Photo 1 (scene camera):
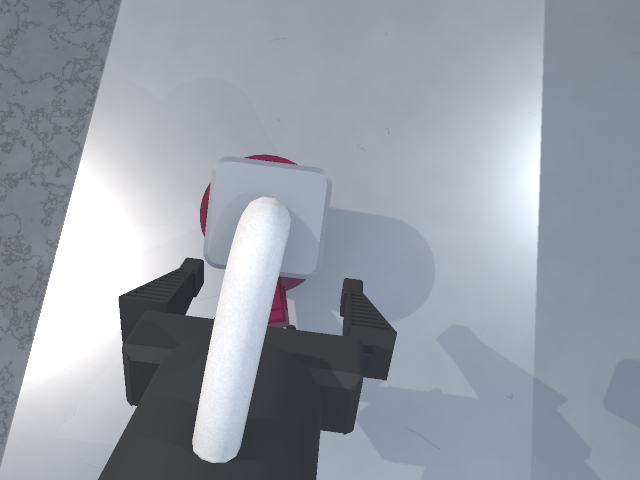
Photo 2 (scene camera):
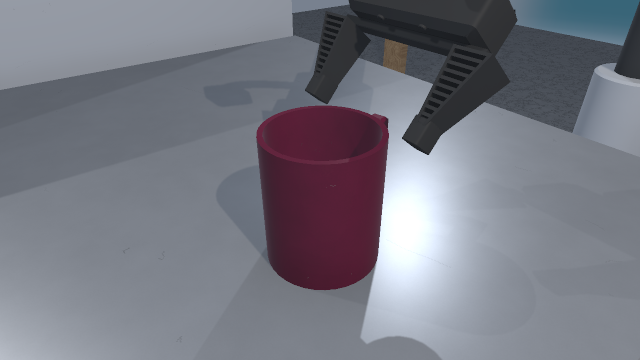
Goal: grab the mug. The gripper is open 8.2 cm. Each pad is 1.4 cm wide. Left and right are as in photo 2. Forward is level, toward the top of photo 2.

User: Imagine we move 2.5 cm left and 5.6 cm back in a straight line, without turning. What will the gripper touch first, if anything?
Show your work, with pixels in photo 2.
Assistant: Path of the gripper's tip: (359, 119) to (321, 164)
Height above the table: 7.9 cm to 7.9 cm
After 3.4 cm, a finger hits the mug at (292, 113).
Answer: The mug
